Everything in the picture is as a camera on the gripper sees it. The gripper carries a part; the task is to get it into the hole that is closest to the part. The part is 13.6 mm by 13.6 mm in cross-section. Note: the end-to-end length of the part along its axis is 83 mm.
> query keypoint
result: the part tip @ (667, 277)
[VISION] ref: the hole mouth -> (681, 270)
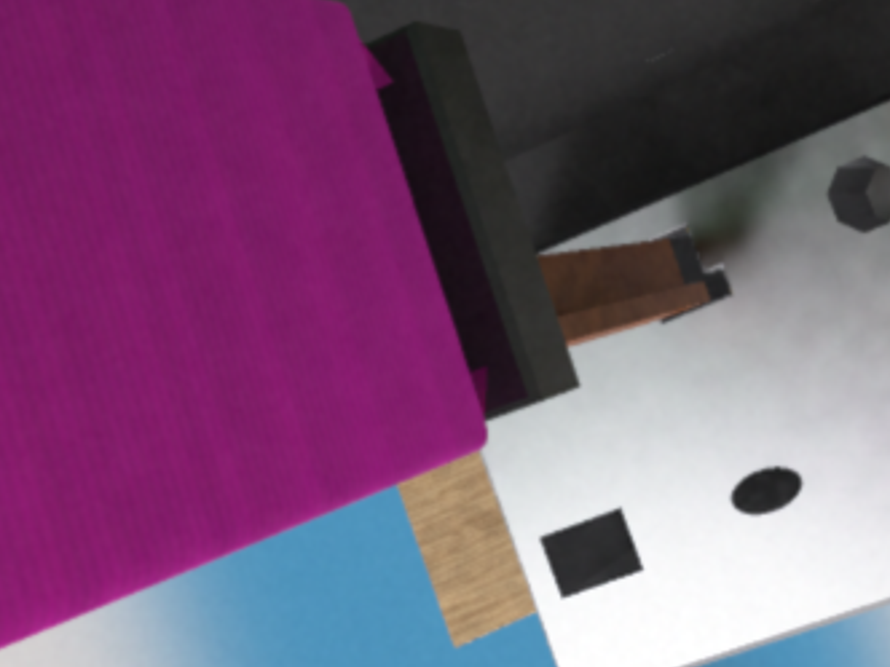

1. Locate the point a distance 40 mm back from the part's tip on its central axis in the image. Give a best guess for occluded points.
(574, 297)
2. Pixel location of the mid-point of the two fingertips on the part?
(493, 322)
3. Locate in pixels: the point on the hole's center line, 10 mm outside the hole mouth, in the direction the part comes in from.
(662, 274)
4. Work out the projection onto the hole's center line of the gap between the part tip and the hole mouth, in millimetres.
7.4 mm
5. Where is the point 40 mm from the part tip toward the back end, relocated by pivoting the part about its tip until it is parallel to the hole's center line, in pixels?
(574, 297)
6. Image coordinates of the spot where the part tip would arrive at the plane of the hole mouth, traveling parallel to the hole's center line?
(681, 274)
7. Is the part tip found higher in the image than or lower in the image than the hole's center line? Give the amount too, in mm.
Lower, 0.7 mm
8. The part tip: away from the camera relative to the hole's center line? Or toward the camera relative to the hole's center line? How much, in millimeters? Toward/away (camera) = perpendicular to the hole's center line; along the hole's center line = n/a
Away, 0.2 mm
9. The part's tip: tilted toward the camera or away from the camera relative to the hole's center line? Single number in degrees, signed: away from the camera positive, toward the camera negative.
0
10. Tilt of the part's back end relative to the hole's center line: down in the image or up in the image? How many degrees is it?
0°
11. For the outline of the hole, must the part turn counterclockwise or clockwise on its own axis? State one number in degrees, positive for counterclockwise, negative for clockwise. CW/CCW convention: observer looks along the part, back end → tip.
2
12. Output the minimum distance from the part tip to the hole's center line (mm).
0.8 mm
